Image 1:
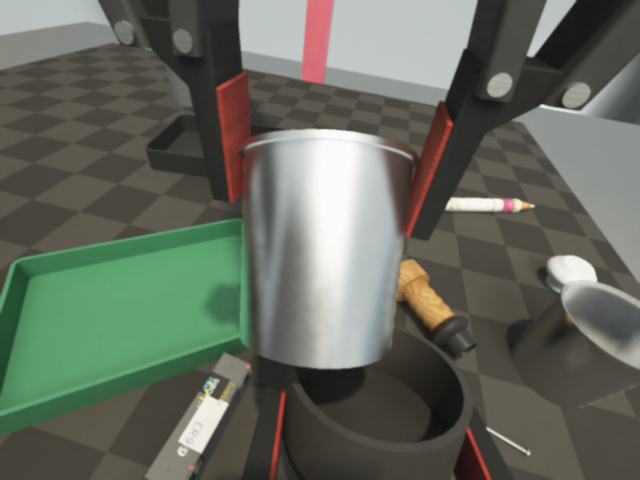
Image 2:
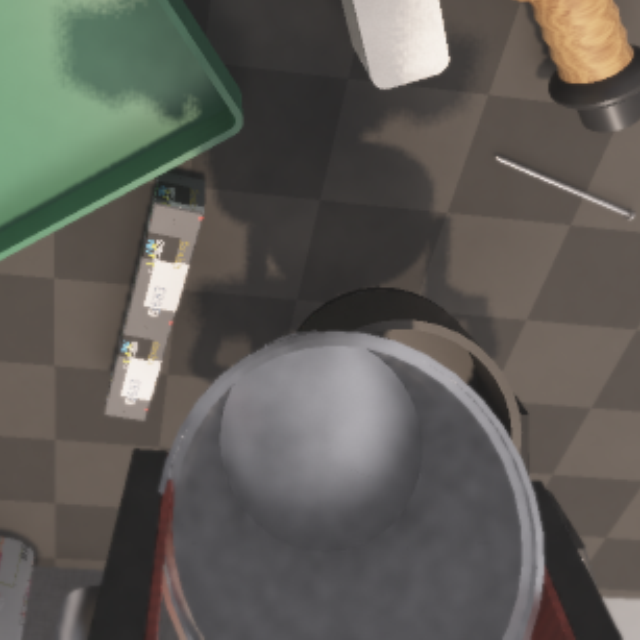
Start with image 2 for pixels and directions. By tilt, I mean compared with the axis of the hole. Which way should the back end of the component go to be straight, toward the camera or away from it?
Away from the camera, by 16.2°.
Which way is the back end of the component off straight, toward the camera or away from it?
Toward the camera, by 16.2°.
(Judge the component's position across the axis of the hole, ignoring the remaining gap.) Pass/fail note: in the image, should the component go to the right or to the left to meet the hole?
To the right
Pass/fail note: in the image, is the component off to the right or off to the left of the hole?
Off to the left
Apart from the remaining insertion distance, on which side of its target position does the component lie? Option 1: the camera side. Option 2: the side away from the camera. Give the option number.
1
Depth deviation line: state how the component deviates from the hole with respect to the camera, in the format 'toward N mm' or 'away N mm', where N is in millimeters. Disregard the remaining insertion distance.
toward 9.8 mm
